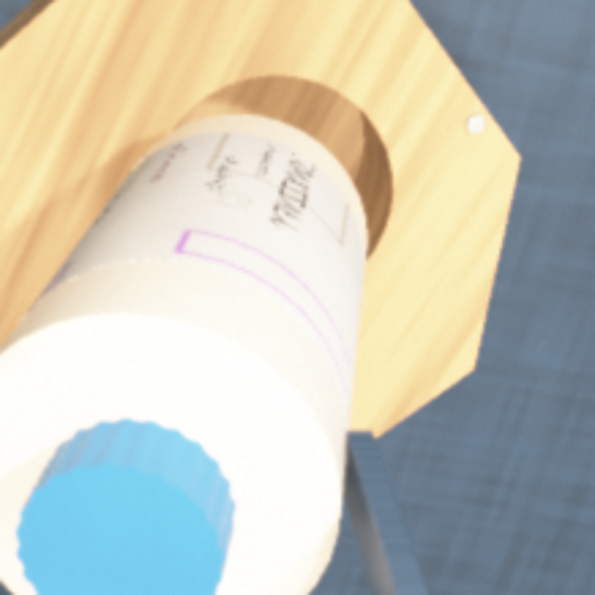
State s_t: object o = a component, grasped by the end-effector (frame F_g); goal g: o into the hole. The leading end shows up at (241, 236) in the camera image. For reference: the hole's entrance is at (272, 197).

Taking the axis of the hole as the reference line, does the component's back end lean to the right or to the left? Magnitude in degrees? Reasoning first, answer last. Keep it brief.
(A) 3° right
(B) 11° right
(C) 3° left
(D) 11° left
Leading end at (241, 236)
50 mm back along its center line: (204, 333)
If it were straight, that would be at (260, 335)
The difference has a component of 54.4 px to the left
At about 5.63 px/mm, that's 54.4 / 5.63 = 9.7 mm
Its back end leans asin(9.7 / 50) = 11° that way, so its leading end points to the right
Answer: D
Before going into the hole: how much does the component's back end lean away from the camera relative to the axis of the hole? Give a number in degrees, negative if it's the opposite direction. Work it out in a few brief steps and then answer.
Leading end at (241, 236)
50 mm back along its center line: (204, 333)
If it were straight, that would be at (260, 335)
The difference has a component of 13.9 px nearer to the camera
At about 5.1 px/mm, that's 13.9 / 5.1 = 2.7 mm
Its back end leans asin(2.7 / 50) = 3° that way, so its leading end points further from the camera
Answer: -3
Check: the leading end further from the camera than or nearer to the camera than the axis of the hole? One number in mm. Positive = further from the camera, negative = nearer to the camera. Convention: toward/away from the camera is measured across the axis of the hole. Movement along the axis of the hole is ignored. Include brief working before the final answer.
Leading end at (241, 236), hole at (272, 197)
Gap along the axis ≈ 27.0 mm
Pushed straight in, it lands at (233, 196)
Its miss has a component of 11.0 px nearer to the camera
Scale that way ≈ 4.04 px/mm
Offset = 11.0 / 4.04 = 2.7 mm
Answer: -2.7
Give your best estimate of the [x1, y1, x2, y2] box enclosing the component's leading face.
[127, 122, 356, 341]
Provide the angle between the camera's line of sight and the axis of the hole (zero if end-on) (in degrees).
19
